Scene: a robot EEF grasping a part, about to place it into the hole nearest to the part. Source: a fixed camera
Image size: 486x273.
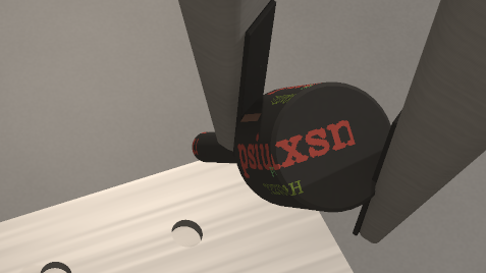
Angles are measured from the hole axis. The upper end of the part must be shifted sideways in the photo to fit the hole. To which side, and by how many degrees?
Left, 16°

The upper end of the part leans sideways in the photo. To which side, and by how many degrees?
Right, 16°

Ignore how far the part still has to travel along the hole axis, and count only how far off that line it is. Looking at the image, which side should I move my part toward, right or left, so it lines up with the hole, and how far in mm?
Right, 0.6 mm

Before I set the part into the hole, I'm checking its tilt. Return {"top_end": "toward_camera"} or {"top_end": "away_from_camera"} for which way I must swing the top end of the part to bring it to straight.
{"top_end": "away_from_camera"}

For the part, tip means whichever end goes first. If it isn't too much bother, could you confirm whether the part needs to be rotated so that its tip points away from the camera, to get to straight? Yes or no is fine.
No

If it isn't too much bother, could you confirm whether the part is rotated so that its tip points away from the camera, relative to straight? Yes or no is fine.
Yes

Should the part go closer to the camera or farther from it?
Farther

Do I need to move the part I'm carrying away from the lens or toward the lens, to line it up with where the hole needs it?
I need to move it away from the lens.

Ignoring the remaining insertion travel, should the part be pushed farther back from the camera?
Yes.
